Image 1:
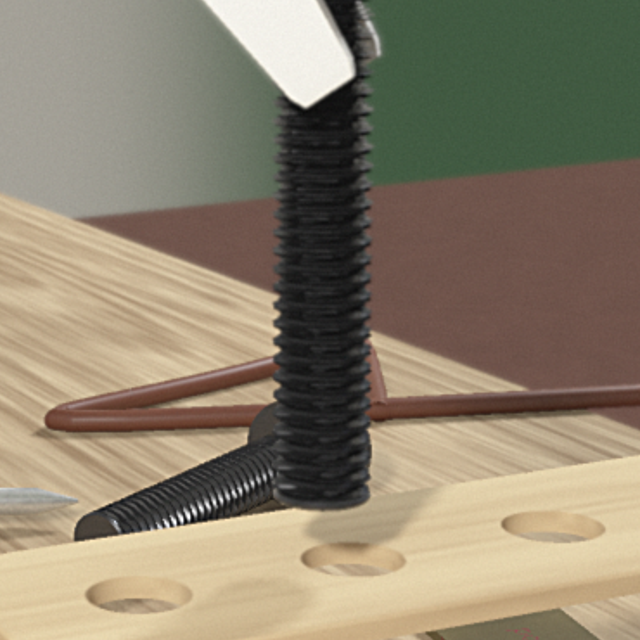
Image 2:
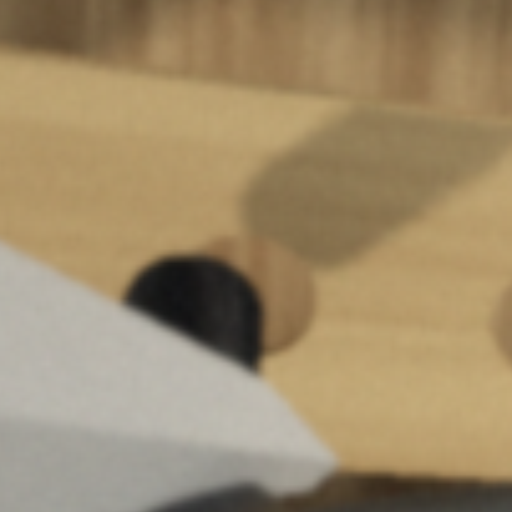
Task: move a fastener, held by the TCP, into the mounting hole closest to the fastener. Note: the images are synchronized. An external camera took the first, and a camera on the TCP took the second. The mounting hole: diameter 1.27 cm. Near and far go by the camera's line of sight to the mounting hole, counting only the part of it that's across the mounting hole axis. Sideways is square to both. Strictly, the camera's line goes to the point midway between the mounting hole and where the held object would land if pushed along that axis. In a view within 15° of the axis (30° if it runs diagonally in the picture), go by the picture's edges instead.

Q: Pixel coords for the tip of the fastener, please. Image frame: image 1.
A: (321, 498)
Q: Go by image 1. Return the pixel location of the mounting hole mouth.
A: (352, 559)
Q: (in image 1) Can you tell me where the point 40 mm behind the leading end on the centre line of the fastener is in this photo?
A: (322, 170)
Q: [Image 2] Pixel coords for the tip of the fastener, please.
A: (194, 311)
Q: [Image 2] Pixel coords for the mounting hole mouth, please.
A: (245, 297)
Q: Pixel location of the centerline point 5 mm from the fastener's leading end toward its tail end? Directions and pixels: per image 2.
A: (191, 327)
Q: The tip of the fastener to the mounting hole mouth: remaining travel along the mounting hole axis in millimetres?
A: 8.1 mm
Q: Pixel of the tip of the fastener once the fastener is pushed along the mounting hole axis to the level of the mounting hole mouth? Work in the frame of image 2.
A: (200, 285)
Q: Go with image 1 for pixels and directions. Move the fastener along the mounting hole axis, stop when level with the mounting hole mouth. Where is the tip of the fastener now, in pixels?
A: (320, 561)
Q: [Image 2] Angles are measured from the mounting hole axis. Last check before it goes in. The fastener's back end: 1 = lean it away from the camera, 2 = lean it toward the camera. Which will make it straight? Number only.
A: 1
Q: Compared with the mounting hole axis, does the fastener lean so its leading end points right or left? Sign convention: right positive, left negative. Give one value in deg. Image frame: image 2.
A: 0
